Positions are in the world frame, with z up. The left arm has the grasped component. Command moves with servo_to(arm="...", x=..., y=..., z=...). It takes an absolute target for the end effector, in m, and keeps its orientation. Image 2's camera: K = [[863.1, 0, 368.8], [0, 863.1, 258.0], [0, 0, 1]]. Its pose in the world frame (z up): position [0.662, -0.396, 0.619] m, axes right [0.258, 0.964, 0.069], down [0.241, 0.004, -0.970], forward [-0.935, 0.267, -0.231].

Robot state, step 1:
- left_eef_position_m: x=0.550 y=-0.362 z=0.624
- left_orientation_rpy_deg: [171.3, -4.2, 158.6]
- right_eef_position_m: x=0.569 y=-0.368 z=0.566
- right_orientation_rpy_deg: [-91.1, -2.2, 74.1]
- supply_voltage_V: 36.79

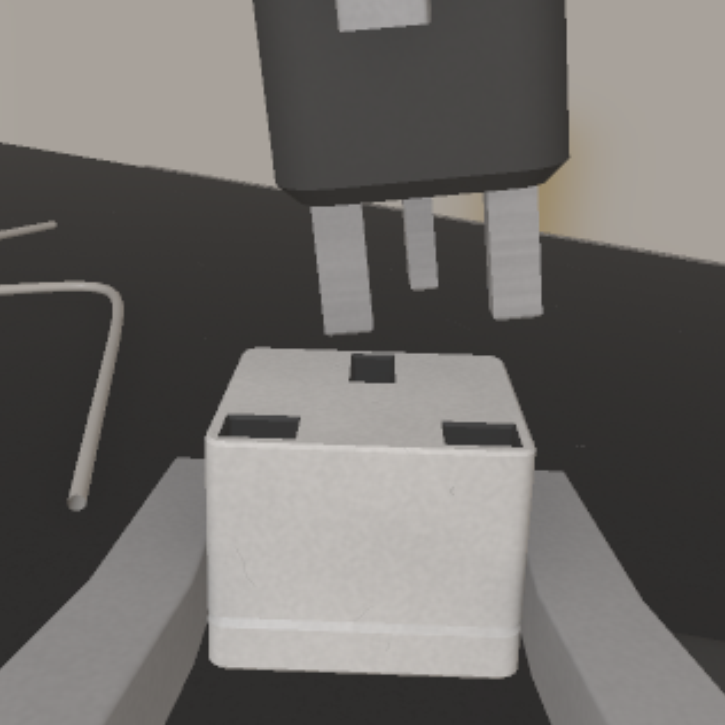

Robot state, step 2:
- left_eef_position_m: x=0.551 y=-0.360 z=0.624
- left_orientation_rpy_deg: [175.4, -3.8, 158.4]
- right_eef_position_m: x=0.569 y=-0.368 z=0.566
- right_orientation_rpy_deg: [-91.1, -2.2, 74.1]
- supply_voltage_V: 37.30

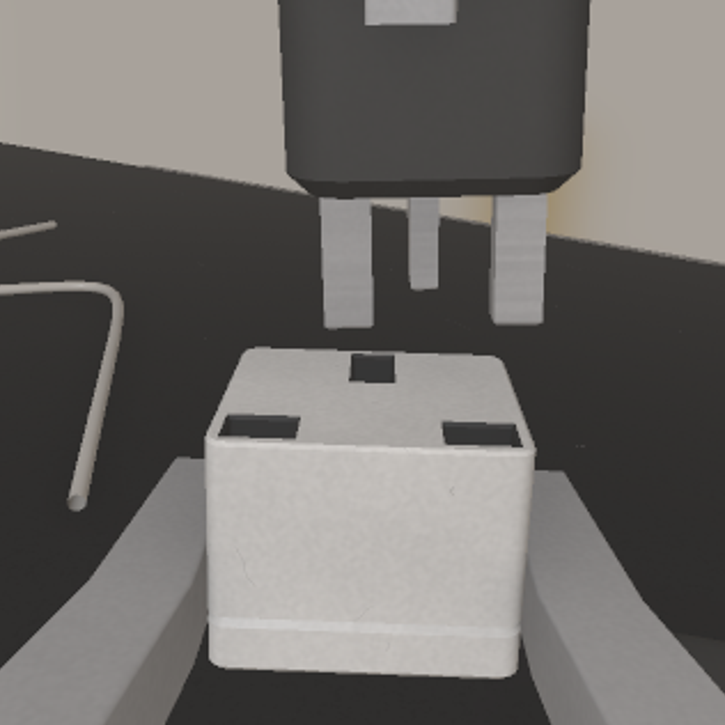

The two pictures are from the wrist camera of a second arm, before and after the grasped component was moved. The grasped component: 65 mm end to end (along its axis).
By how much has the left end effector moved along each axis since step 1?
x=0.001 y=0.002 z=0.000

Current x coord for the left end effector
0.551 m

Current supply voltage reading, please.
37.30 V

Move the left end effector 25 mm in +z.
servo_to(arm="left", x=0.551, y=-0.360, z=0.649)
